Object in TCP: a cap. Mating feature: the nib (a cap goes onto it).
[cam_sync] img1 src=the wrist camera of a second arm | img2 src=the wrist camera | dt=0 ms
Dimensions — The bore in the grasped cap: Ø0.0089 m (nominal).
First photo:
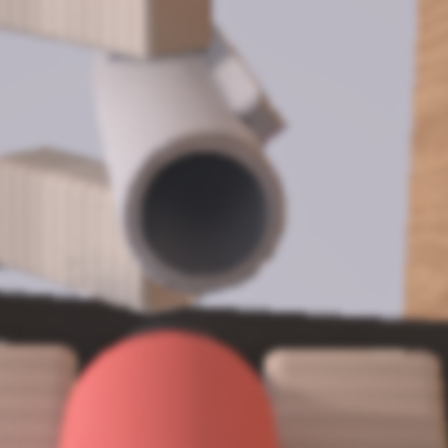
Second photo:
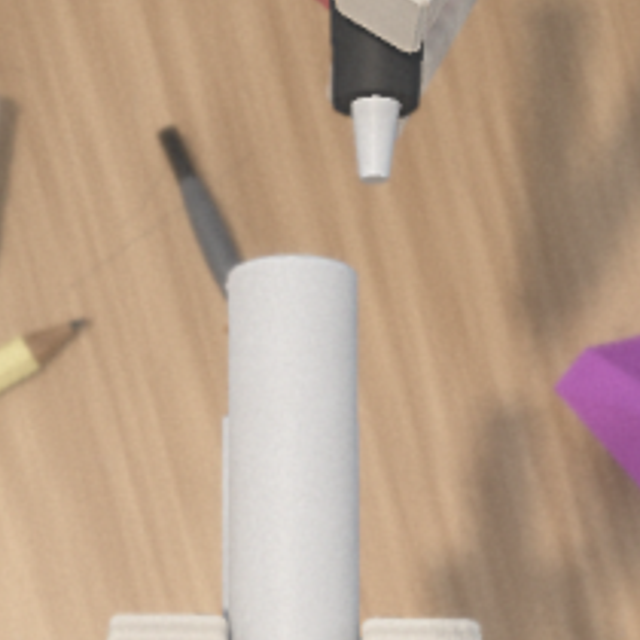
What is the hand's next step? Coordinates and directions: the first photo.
Tilt the cap's tail end 4 deg to the right, pivoting on its leading end. Move the cap 2.3 mm to the left and 6.8 mm further from the camera. Then slide it straight on.
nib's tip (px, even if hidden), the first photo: [171, 345]
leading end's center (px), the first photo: [203, 214]
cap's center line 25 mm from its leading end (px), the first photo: [176, 142]
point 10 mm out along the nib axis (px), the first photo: [171, 300]
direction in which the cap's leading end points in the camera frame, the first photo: [0.08, 0.32, -0.94]
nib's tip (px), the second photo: [374, 179]
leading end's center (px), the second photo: [292, 274]
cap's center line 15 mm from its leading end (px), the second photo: [293, 445]
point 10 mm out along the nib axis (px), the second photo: [371, 298]
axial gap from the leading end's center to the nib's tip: 7.6 mm
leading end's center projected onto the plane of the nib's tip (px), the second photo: [294, 185]
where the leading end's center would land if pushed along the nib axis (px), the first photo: [205, 244]
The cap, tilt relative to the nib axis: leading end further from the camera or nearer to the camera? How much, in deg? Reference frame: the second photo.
further, 4 deg
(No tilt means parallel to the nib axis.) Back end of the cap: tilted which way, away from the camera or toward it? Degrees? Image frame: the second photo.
Toward the camera, 4°
